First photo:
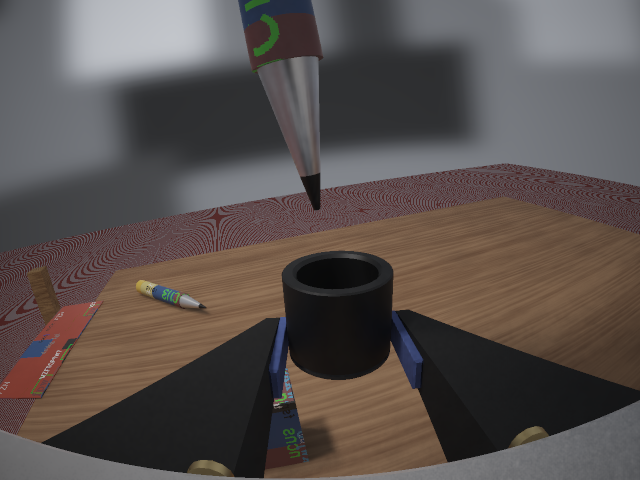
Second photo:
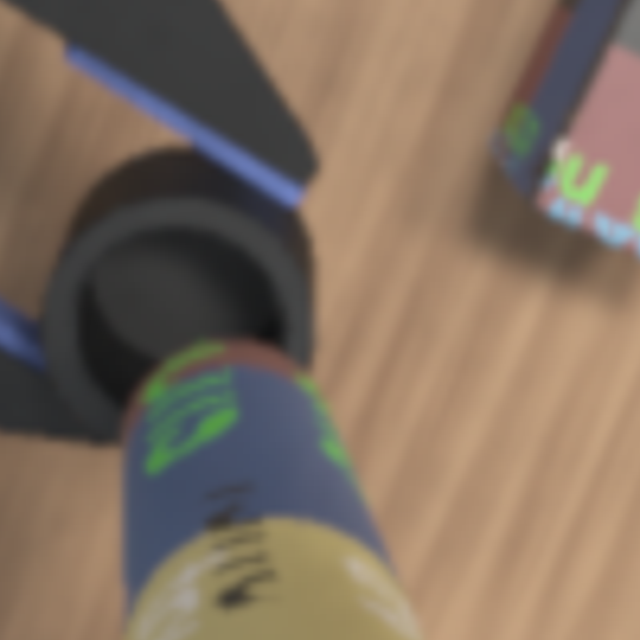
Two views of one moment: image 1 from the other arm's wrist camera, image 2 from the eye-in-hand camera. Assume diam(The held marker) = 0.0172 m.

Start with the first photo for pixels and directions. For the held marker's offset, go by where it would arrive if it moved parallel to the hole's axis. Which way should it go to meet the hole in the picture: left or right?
Right
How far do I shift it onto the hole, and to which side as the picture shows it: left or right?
4 mm to the right
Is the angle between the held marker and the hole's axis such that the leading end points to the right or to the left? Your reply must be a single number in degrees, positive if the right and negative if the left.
8
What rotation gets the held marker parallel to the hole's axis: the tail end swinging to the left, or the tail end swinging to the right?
right
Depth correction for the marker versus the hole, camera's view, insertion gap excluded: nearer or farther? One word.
nearer
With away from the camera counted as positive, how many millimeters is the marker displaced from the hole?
2 mm
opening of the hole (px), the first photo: x=337, y=269
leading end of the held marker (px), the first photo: x=317, y=209
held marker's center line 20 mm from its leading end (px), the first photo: x=301, y=129
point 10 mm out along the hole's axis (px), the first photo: x=336, y=232
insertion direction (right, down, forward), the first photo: [0.05, 0.96, 0.29]
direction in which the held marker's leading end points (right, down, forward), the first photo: [0.19, 0.94, 0.30]
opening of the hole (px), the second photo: x=177, y=332
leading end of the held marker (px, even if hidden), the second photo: x=211, y=358
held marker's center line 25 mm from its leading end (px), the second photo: x=222, y=414
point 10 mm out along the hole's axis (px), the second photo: x=172, y=363
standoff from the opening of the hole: 16 mm
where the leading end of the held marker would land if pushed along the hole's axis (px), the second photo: x=217, y=310
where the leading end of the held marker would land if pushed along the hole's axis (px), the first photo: x=320, y=267
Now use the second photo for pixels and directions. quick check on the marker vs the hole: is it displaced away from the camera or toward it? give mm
toward the camera, 3 mm
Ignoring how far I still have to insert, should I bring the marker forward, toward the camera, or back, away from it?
I should bring it back.
